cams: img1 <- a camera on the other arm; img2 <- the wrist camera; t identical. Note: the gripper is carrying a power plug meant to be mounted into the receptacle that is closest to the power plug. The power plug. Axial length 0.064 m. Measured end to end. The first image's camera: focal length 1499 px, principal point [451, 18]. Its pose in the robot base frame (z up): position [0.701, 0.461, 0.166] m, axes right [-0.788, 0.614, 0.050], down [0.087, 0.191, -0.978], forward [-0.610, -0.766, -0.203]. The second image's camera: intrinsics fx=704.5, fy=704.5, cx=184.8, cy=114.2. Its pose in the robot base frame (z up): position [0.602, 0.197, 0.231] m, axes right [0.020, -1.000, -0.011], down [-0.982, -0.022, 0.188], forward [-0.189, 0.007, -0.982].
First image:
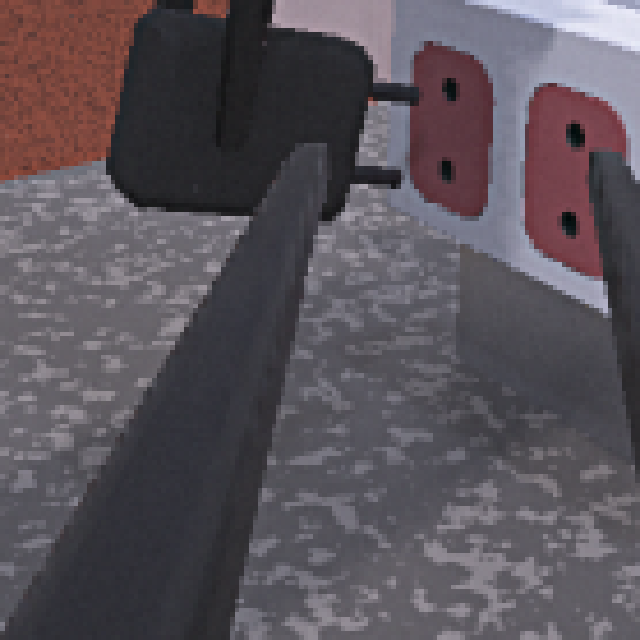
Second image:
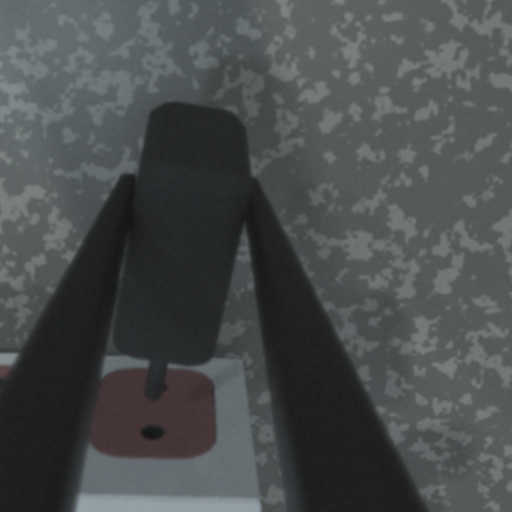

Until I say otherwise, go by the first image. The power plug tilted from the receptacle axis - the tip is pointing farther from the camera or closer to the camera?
Closer
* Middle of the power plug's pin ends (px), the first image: [407, 137]
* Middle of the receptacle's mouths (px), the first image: [448, 130]
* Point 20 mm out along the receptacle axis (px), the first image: [376, 142]
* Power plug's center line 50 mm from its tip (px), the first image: [198, 112]
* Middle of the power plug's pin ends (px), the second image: [155, 366]
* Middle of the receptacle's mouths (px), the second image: [154, 408]
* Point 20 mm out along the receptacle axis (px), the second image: [155, 334]
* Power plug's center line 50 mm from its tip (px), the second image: [188, 191]
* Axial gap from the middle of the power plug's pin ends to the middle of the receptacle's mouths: 11.5 mm
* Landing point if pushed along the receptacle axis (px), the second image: [154, 408]
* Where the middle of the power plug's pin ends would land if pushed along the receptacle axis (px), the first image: [448, 130]
